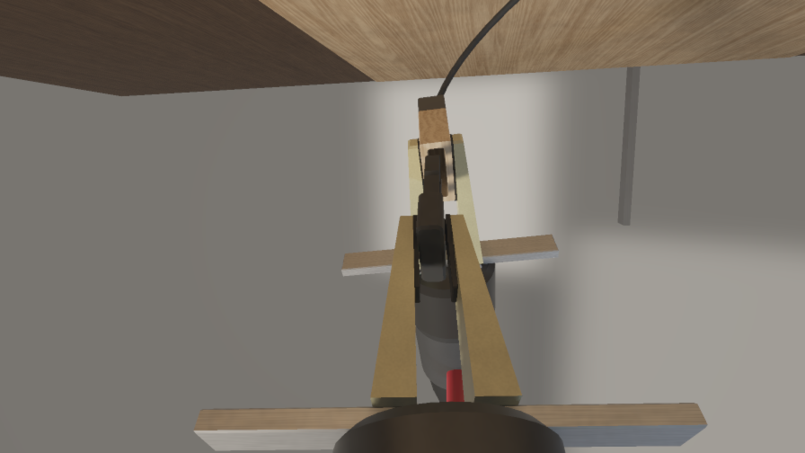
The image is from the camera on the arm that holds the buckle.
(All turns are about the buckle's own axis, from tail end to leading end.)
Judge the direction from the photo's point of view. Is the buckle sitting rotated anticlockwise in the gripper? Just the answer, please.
Yes
